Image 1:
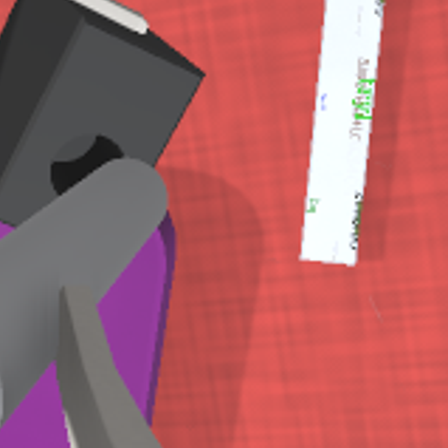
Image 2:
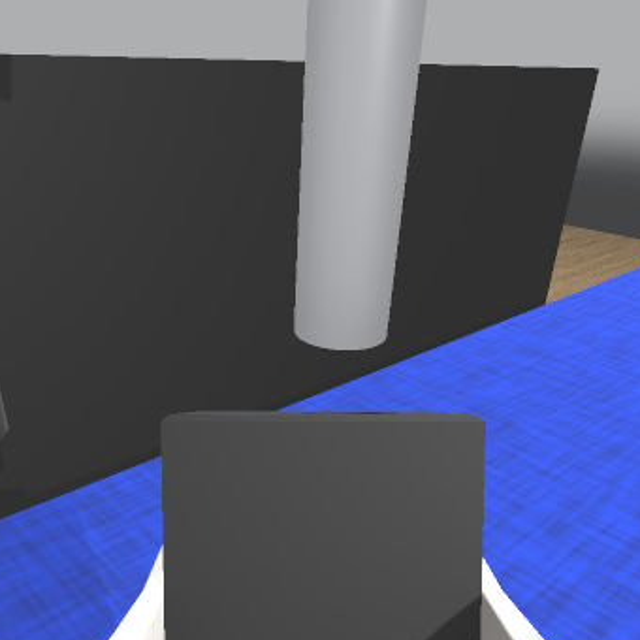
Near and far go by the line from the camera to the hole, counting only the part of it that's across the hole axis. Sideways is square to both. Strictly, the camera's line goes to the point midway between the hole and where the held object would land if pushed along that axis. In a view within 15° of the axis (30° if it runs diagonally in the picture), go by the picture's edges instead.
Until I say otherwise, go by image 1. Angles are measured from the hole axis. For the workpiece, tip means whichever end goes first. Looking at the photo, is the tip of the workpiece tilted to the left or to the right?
To the right.
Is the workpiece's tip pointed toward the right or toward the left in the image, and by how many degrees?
Toward the right, 16°
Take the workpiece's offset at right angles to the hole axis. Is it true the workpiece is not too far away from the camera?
No
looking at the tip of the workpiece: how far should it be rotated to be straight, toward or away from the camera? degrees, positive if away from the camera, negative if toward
-22°
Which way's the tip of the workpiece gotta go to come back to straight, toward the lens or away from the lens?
Toward
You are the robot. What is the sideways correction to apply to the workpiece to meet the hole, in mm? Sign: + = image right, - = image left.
-3 mm
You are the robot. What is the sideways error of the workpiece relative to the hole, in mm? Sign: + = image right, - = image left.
+3 mm
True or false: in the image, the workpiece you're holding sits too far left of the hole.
False
